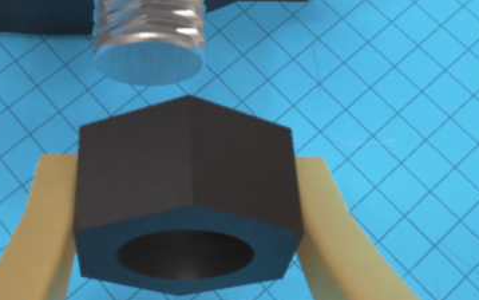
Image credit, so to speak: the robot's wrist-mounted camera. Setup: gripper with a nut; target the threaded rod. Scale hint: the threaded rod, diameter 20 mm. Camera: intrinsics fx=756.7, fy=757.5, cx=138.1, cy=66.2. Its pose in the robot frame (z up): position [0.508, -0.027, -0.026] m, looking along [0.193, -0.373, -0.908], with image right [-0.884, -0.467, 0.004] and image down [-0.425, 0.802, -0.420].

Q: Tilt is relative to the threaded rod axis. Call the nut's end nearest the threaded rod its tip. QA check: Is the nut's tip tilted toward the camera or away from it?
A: The tip is tilted 10° away from the camera.

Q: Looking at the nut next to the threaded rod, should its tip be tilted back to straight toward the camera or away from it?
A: Its tip should be tilted back toward the camera.

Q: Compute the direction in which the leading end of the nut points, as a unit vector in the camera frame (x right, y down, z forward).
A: [0.01, -0.82, 0.57]

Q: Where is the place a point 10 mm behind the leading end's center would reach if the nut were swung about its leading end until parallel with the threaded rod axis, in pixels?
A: [183, 216]

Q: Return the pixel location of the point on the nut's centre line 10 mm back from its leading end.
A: [183, 212]

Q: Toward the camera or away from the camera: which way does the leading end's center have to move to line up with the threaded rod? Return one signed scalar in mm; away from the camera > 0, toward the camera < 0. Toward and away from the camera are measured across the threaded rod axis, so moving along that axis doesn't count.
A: 0

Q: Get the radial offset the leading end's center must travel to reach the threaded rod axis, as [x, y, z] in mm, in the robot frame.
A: [4.8, 2.5, 0.0]

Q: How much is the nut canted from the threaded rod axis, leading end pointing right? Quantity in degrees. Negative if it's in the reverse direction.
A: 0

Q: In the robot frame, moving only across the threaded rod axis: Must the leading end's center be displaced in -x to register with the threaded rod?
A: No

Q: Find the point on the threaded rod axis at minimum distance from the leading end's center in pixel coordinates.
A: [148, 154]

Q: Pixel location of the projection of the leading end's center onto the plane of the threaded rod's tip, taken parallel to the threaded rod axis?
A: [181, 65]

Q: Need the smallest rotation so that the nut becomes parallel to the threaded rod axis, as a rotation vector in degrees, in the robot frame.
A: [-9, -4, 0]

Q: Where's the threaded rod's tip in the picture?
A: [149, 65]
